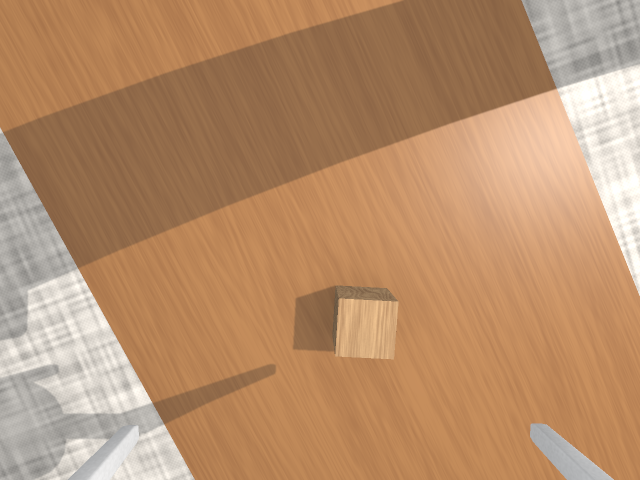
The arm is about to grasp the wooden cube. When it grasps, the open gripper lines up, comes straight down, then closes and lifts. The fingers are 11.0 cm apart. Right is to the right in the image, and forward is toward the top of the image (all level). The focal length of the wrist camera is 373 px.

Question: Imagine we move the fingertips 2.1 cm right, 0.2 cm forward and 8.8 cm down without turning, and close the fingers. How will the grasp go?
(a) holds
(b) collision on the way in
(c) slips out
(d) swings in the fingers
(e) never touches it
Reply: a

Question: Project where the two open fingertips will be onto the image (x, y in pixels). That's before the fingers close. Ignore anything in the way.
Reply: (260, 324) and (473, 324)

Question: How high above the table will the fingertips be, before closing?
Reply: 2.4 cm

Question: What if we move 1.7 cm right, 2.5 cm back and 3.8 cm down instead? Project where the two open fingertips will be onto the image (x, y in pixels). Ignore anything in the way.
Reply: (231, 432) and (513, 431)

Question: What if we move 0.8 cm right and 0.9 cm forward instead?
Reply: (167, 399) and (561, 398)
